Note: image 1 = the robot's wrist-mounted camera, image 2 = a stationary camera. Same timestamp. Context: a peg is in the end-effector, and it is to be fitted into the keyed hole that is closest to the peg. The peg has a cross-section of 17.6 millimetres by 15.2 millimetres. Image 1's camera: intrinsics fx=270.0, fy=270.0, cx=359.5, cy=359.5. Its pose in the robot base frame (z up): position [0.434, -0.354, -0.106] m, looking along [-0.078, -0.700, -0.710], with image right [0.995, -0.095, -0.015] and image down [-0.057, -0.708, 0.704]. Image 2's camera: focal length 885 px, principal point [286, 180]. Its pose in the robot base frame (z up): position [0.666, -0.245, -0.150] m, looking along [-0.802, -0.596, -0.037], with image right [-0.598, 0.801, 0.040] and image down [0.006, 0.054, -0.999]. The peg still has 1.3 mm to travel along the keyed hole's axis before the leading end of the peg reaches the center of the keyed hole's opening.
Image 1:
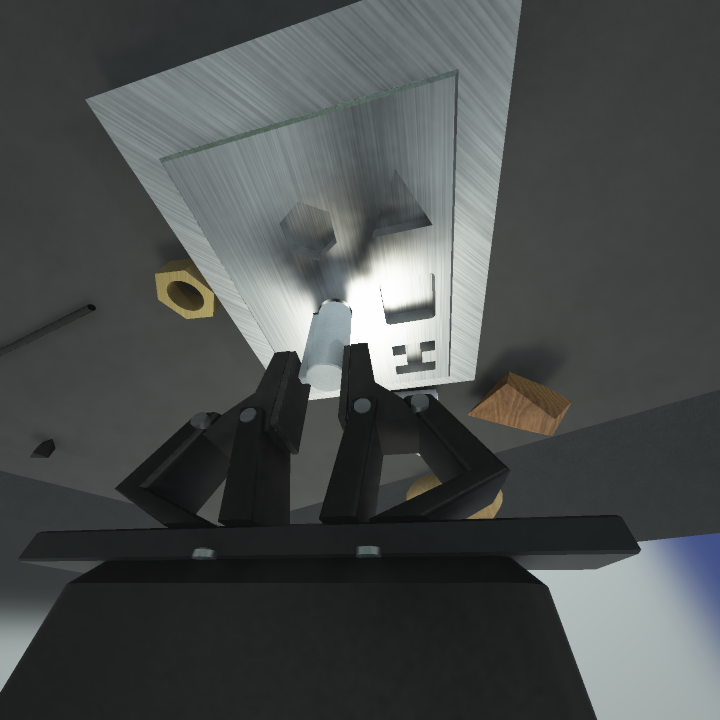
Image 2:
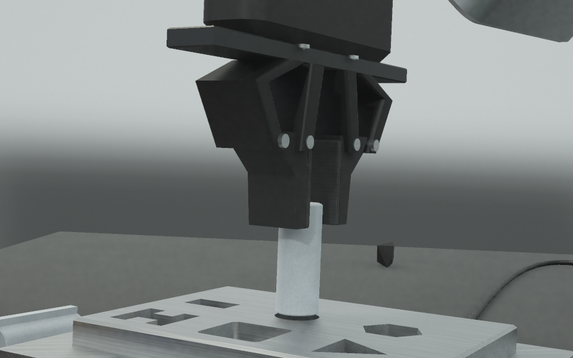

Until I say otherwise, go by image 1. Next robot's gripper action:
Roll the peg 3 degrees anticlockwise, as seen from its tail end. Then slide it straight in.
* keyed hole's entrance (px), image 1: [335, 313]
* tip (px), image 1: [335, 315]
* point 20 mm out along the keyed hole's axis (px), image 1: [331, 341]
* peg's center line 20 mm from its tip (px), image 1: [331, 344]
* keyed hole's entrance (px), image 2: [296, 316]
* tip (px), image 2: [296, 312]
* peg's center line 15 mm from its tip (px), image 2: [298, 270]
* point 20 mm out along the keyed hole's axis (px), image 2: [299, 259]
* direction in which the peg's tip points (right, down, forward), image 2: [-0.04, 1.00, 0.04]
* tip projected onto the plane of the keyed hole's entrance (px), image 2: [296, 316]
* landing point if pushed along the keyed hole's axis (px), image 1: [335, 313]

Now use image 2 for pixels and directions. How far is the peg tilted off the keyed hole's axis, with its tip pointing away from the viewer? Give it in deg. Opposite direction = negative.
0
